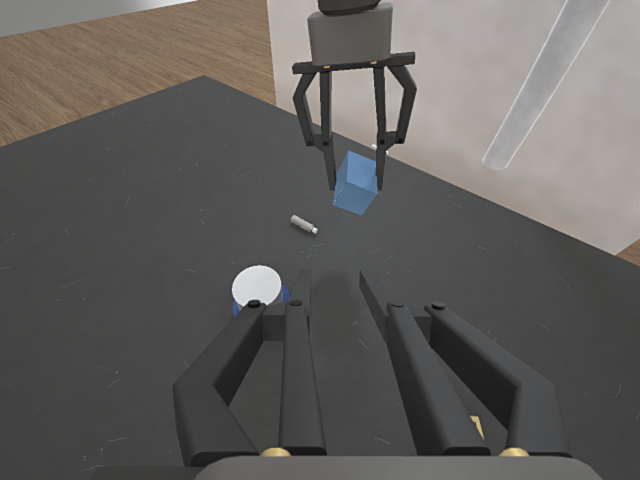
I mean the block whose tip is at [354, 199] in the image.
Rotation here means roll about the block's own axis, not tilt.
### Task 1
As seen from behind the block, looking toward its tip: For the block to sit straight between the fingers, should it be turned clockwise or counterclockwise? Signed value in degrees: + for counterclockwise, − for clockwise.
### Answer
-28
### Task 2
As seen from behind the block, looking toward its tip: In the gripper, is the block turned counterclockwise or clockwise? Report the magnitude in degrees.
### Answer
counterclockwise, 28 degrees
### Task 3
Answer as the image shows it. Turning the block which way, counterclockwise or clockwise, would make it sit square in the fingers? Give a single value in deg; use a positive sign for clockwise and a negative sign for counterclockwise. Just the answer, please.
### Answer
-28
